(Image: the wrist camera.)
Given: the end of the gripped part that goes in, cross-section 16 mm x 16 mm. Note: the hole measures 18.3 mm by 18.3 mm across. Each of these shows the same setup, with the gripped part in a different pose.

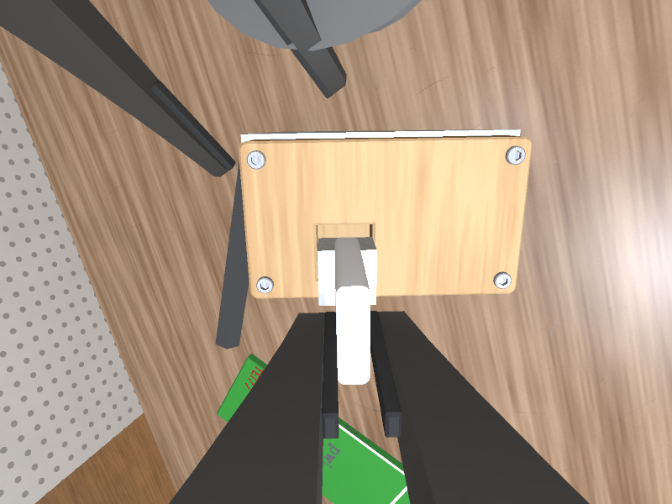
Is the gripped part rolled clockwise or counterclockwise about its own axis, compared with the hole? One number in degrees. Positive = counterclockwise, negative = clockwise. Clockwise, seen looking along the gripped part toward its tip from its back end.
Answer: 0

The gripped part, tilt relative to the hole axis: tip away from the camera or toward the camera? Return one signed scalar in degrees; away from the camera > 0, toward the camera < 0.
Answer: 0

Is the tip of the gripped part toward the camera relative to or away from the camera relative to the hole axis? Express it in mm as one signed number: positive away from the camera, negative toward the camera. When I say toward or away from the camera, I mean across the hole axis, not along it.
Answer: 0.0

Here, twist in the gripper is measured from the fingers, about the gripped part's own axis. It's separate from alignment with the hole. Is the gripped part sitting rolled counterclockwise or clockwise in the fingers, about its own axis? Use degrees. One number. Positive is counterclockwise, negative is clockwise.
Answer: 0

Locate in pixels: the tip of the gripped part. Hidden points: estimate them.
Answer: (345, 262)

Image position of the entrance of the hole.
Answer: (344, 252)

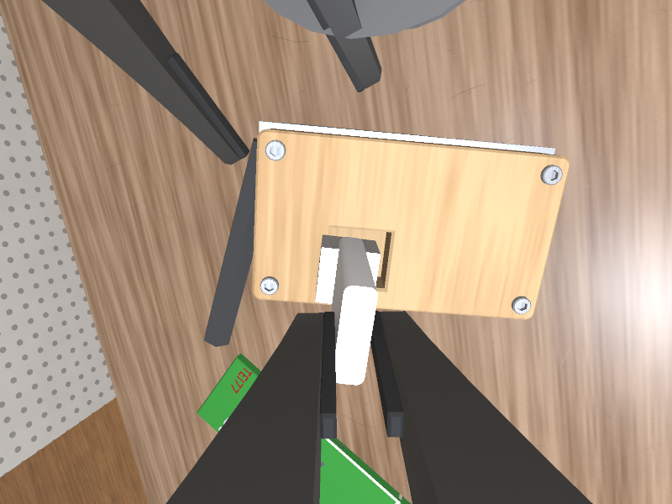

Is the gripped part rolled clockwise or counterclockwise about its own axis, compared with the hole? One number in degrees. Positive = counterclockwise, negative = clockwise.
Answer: -2

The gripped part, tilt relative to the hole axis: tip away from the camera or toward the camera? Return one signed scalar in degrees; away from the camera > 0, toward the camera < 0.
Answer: 0

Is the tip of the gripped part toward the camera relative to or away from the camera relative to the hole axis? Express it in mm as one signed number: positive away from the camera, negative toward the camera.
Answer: 0.1

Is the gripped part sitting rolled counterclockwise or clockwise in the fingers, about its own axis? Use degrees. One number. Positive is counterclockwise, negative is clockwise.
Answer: -8

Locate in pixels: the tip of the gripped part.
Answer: (345, 262)

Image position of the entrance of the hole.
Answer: (358, 259)

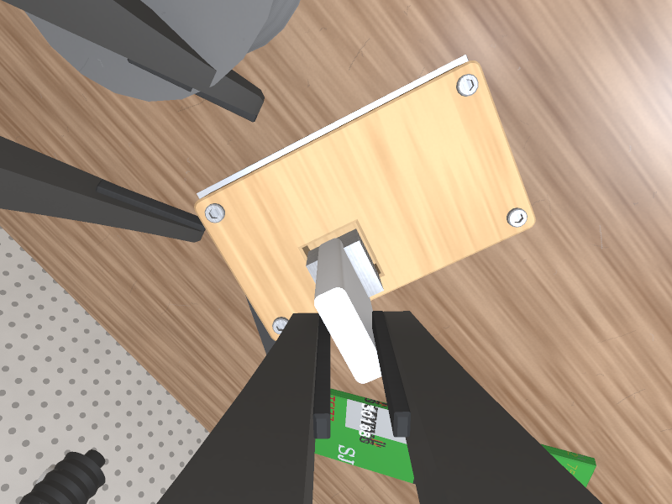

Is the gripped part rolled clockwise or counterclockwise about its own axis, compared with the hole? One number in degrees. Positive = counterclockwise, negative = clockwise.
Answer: 0

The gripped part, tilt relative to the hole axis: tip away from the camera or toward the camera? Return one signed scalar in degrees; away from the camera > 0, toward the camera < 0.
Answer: 0

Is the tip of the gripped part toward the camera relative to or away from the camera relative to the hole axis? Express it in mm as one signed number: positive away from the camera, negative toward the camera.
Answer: 0.0

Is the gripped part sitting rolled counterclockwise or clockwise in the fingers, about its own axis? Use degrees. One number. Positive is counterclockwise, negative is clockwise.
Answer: 25

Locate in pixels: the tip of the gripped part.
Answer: (343, 261)

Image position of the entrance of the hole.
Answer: (341, 261)

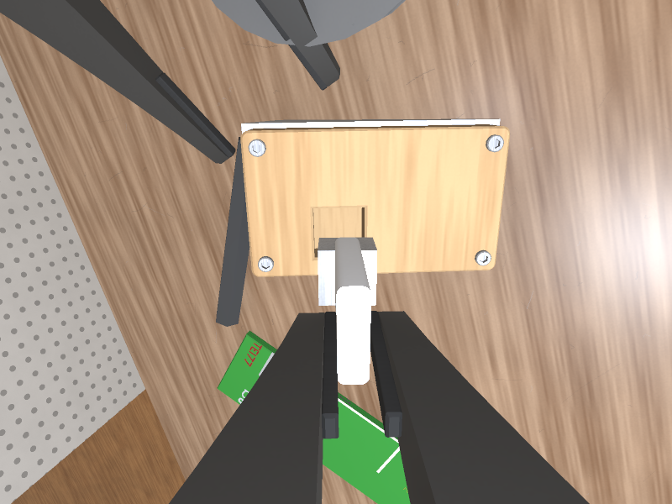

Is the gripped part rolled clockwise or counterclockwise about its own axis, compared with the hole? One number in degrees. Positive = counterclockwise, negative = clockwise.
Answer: -1

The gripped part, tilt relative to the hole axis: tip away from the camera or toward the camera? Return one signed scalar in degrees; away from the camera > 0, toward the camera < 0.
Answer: 2

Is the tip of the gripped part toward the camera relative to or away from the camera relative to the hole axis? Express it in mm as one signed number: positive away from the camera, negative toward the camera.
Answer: 2.2

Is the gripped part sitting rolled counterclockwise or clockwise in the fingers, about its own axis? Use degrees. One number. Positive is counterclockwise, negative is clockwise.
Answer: -1

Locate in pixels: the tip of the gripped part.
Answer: (345, 262)

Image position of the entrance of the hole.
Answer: (339, 233)
